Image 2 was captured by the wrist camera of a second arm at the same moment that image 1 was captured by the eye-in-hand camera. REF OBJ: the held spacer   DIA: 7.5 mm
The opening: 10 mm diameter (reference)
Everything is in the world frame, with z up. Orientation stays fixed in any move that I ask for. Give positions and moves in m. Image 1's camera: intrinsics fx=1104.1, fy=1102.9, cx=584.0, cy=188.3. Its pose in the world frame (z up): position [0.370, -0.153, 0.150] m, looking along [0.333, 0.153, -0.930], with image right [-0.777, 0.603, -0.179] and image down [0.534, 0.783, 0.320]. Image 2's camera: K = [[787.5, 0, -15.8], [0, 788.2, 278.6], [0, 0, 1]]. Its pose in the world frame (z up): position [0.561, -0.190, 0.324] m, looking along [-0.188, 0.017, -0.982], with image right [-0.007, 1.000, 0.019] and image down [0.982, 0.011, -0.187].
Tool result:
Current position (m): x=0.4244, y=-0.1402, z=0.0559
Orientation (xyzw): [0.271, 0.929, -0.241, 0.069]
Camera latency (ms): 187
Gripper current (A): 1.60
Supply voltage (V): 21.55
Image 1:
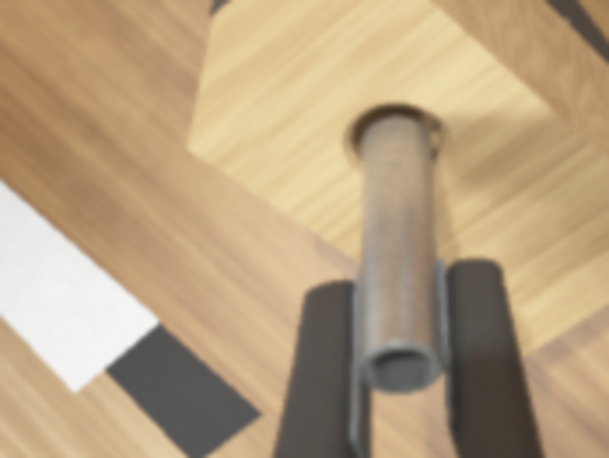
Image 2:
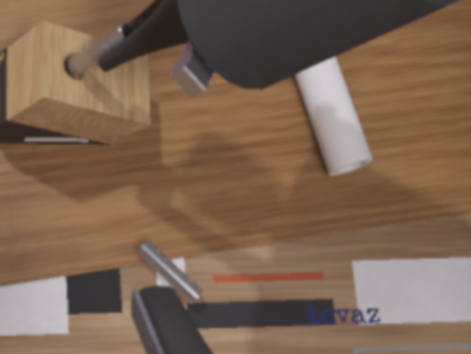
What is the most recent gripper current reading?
1.60 A

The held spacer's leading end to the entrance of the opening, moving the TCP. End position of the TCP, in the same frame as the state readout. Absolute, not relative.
x=0.4245, y=-0.1402, z=0.0557

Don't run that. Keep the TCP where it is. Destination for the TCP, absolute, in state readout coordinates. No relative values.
x=0.4244, y=-0.1402, z=0.0559
